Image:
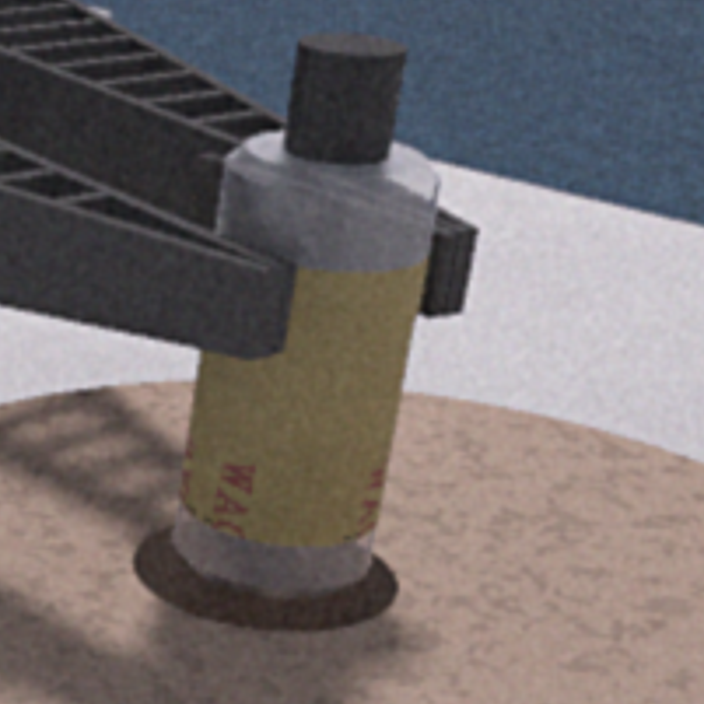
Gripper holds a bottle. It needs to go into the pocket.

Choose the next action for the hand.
It's lined up and straight, so push it straight in.
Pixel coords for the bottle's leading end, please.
(268,562)
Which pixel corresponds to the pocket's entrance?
(263,571)
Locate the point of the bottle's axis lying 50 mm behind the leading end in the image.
(334,160)
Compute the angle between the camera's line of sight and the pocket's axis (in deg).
65 deg
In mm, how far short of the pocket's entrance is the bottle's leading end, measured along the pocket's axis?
2 mm
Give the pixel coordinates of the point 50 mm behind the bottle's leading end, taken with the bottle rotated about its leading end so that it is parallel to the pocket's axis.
(321,161)
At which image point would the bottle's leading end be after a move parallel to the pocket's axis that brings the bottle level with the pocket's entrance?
(266,578)
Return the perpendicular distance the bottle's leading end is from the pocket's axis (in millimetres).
2 mm
